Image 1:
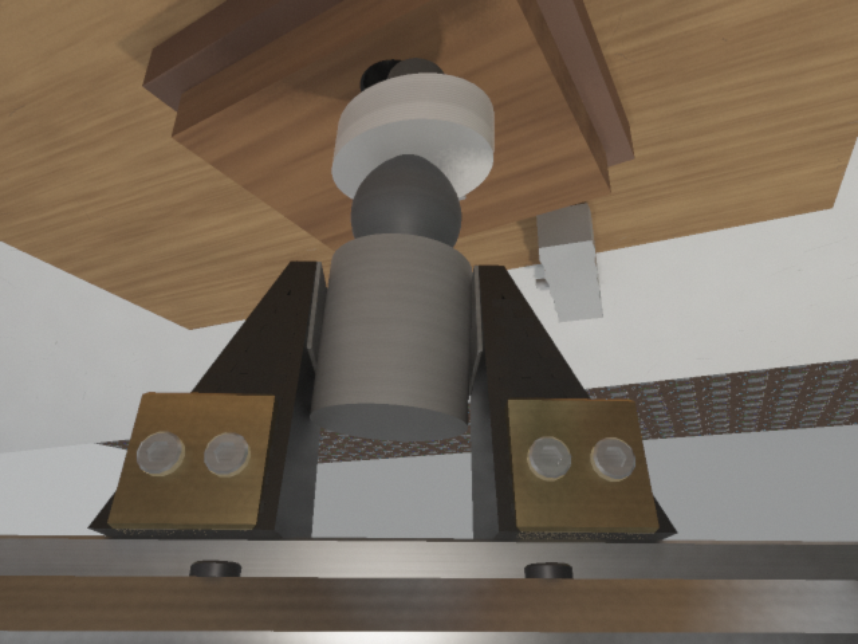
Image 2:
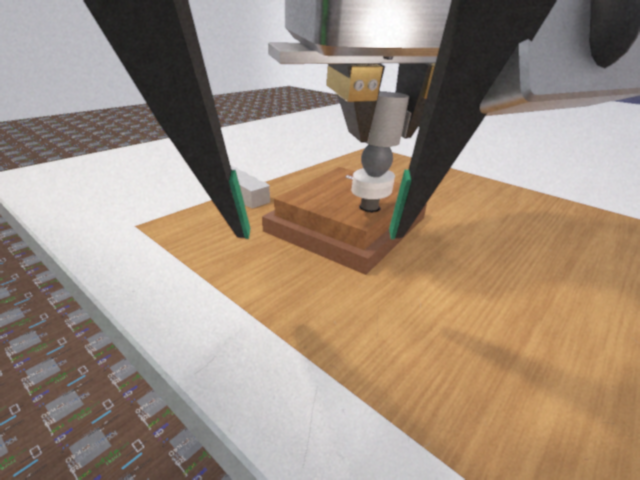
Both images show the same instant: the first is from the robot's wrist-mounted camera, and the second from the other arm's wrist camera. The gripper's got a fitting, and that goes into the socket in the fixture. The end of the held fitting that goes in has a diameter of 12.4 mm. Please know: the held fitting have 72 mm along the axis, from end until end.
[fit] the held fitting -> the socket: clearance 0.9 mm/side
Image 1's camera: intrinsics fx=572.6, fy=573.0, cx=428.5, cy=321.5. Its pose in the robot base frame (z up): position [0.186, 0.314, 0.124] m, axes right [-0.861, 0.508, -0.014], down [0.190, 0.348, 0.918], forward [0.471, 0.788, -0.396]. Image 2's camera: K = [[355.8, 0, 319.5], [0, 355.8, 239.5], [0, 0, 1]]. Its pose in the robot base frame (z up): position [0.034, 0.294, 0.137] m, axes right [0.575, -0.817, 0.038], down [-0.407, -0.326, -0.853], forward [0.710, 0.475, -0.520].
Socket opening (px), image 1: (395, 88)
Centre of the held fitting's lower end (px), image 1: (417, 81)
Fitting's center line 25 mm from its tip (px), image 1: (409, 180)
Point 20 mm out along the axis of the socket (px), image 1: (391, 161)
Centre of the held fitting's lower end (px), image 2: (369, 206)
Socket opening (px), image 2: (369, 207)
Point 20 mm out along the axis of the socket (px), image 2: (373, 181)
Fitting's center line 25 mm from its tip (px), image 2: (374, 171)
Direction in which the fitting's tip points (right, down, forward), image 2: [-0.07, 0.86, 0.50]
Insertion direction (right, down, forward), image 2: [-0.04, 0.85, 0.52]
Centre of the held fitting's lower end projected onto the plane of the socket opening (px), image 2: (368, 213)
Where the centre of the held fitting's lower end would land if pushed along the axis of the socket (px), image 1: (418, 63)
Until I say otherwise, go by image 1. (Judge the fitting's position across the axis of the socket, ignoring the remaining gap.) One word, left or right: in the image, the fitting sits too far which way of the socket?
right
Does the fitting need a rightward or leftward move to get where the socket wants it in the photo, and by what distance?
Leftward, 4.7 mm
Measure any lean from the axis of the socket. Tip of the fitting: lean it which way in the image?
Left
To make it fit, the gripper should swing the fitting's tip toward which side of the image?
Left
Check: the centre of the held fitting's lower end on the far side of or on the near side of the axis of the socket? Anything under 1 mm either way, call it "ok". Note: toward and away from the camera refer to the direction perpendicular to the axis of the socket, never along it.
Near side
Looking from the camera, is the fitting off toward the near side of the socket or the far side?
Near side
